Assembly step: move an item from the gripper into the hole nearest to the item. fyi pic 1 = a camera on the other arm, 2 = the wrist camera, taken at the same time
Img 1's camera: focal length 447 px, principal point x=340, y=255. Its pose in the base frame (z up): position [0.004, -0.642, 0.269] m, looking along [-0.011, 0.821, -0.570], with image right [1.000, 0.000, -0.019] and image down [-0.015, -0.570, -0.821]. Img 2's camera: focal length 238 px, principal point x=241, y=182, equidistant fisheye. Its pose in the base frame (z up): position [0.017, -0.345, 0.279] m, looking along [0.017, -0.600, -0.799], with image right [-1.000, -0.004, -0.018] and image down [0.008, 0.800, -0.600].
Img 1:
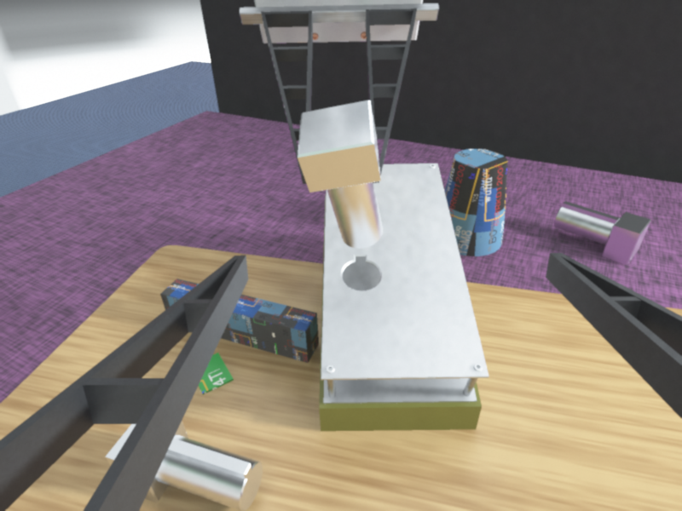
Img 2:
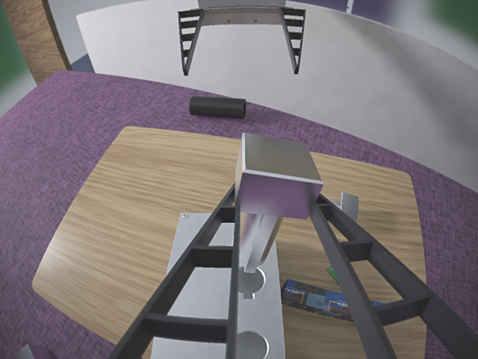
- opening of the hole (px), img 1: x=361, y=274
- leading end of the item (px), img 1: x=362, y=233
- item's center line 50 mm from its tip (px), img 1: x=346, y=172
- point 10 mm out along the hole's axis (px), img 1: x=361, y=265
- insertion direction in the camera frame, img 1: [0.02, 0.66, 0.75]
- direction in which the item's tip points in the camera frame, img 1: [0.20, 0.62, 0.76]
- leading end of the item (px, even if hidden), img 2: x=248, y=252
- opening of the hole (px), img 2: x=248, y=279
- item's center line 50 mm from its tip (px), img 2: x=265, y=200
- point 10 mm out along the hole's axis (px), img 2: x=248, y=273
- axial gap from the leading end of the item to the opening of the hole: 41.5 mm
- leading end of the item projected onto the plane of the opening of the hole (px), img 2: x=248, y=279
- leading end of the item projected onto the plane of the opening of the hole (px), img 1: x=361, y=274
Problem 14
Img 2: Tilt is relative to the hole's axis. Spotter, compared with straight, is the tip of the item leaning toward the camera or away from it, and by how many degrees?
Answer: Toward the camera, 2°
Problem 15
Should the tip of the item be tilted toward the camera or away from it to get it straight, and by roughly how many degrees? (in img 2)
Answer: Away from the camera, 2°
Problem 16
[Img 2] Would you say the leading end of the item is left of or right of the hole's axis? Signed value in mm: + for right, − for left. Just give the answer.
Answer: 0.1
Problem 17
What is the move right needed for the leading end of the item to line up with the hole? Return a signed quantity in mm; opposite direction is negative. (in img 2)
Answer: -0.1
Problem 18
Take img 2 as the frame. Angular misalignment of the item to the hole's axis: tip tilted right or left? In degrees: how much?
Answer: left, 11°
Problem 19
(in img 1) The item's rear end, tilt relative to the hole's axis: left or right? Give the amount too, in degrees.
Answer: left, 11°
